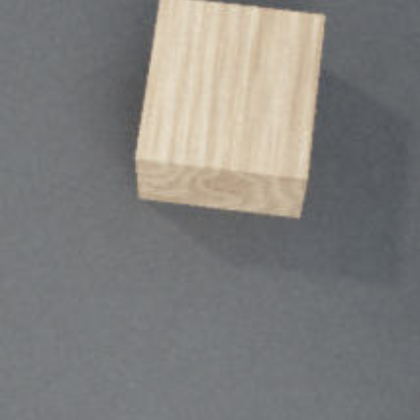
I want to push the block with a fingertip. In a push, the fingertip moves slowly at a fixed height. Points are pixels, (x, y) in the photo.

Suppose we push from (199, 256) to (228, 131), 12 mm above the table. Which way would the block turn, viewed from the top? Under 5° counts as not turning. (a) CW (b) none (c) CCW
b
